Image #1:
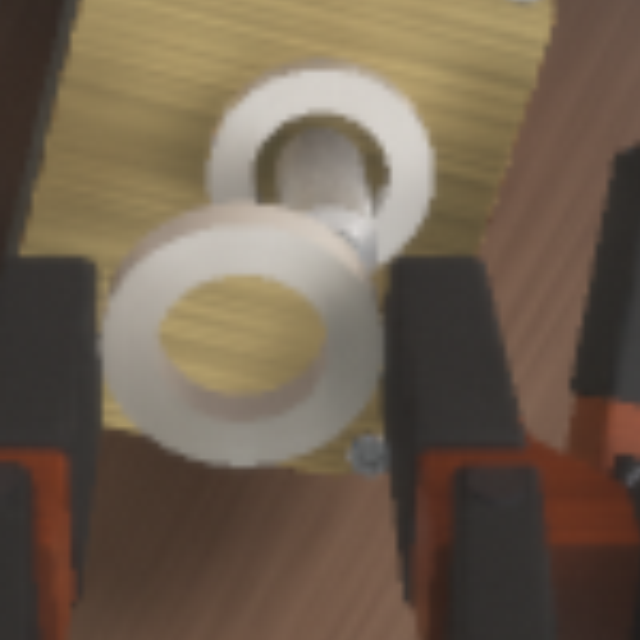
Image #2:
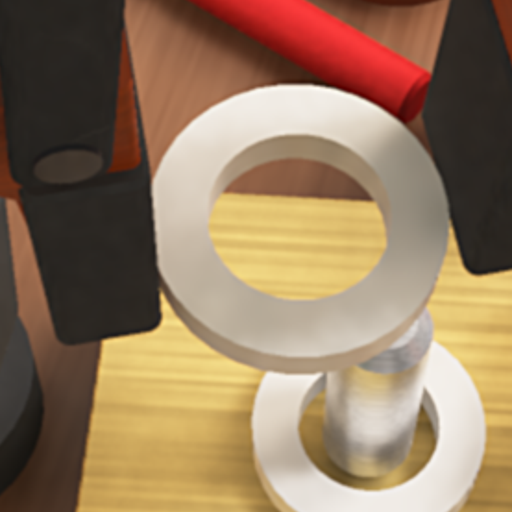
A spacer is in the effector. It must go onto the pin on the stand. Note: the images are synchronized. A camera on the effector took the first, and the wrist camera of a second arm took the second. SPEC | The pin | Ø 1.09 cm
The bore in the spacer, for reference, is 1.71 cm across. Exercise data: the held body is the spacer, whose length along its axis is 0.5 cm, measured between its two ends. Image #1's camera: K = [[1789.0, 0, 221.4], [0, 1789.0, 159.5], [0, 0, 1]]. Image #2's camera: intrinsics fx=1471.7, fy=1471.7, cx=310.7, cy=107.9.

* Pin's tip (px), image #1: [330, 258]
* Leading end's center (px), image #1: [241, 323]
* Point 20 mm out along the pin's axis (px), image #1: [339, 337]
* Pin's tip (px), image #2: [384, 319]
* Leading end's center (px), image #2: [296, 236]
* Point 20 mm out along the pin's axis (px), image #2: [398, 216]
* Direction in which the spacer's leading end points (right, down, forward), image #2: [-0.06, 0.51, 0.86]
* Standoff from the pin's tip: 18.1 mm
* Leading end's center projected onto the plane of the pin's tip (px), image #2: [292, 329]
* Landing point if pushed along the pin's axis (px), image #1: [241, 253]

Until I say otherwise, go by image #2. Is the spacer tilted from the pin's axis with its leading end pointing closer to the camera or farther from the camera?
Farther

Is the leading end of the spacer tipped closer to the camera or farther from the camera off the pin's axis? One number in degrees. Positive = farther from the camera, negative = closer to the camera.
6.4

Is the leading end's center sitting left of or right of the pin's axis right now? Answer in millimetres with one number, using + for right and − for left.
-9.5

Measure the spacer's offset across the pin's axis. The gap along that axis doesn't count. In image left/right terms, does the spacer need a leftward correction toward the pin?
No

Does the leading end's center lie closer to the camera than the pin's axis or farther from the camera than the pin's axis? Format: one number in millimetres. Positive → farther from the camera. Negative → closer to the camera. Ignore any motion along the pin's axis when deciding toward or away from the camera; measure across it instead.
-2.2

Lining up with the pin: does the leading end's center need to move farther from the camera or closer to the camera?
Farther
